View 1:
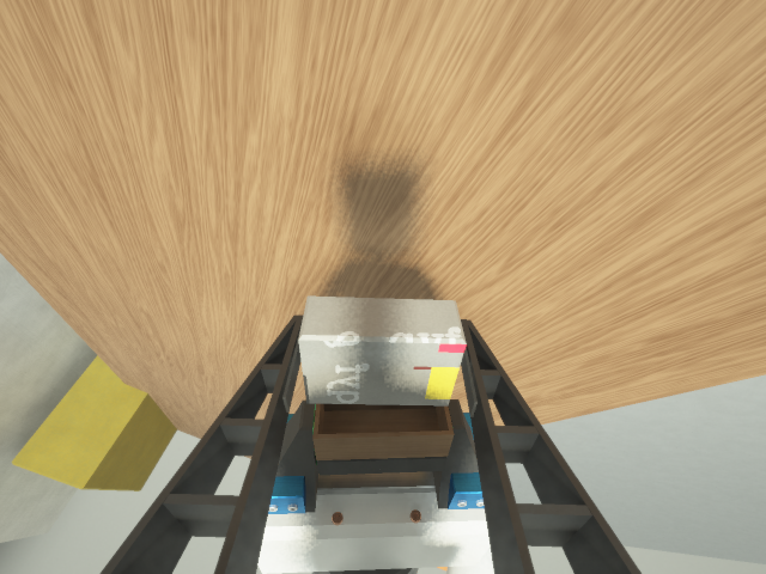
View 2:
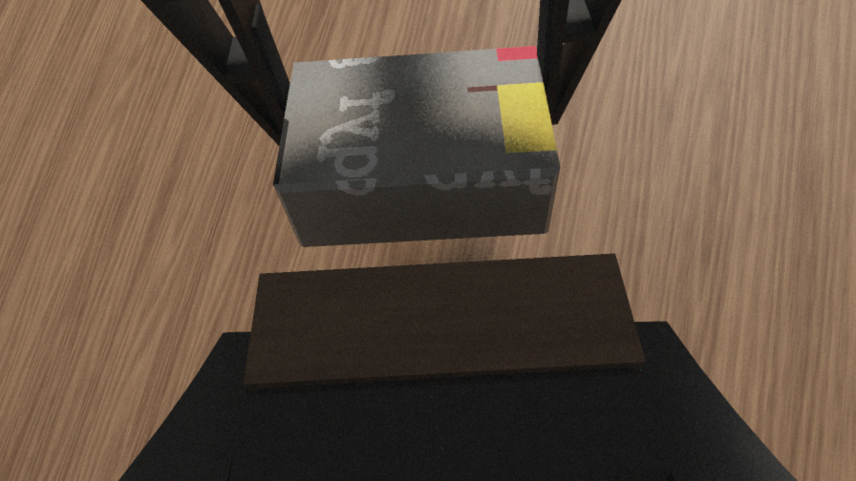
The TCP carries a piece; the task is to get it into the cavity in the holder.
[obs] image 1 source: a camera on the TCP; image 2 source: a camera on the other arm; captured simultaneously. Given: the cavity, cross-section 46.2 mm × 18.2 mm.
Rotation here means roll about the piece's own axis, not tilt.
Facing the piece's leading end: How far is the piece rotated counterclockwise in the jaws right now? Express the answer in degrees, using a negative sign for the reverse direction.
-2
